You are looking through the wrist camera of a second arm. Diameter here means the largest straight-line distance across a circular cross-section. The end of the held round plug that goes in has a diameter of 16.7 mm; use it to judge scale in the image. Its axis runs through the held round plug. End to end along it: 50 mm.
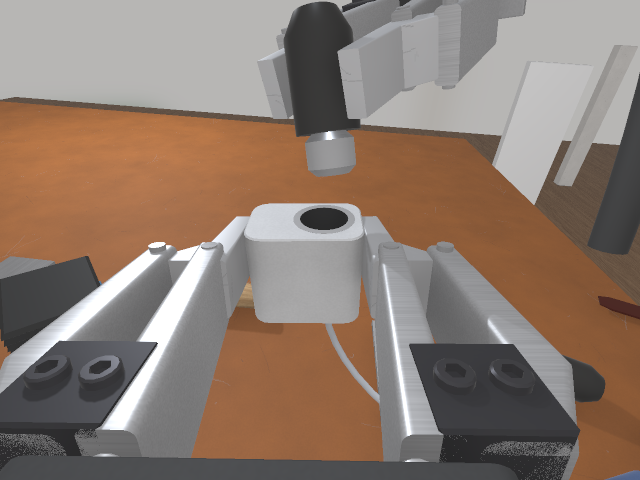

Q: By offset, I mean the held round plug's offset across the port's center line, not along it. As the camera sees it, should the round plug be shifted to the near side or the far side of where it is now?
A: the near side

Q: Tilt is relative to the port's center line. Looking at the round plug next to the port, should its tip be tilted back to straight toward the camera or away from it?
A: Its tip should be tilted back away from the camera.

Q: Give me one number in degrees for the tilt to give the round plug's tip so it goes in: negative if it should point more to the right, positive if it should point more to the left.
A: +7°

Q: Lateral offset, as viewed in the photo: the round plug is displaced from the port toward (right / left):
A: Right
